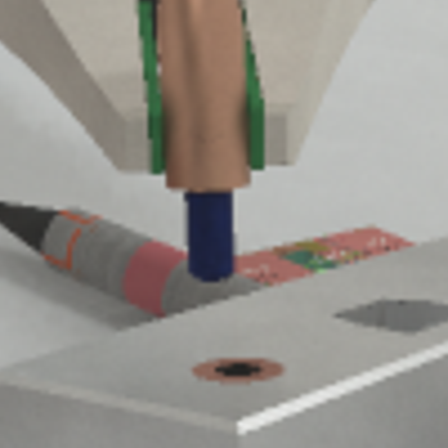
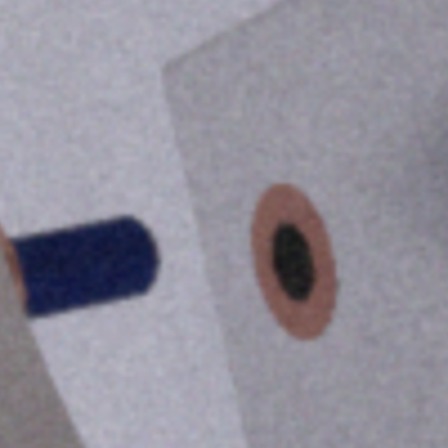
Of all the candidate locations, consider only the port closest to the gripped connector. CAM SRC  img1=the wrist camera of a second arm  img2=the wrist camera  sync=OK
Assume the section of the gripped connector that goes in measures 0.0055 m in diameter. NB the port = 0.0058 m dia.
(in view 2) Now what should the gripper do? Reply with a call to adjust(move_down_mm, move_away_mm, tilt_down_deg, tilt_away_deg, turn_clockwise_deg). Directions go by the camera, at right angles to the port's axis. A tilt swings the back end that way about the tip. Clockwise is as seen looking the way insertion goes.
adjust(2.7, 1.2, 0, 0, 0)
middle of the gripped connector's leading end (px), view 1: (212, 278)
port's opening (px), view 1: (238, 370)
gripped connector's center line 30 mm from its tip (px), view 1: (199, 20)
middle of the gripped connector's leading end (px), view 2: (146, 253)
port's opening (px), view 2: (293, 262)
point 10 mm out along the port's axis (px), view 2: (166, 290)
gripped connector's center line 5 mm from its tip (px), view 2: (78, 267)
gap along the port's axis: 11 mm
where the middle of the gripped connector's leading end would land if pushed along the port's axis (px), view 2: (293, 221)
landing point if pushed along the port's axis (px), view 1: (215, 373)
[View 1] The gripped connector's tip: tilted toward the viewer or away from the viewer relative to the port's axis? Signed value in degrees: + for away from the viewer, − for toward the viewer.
0
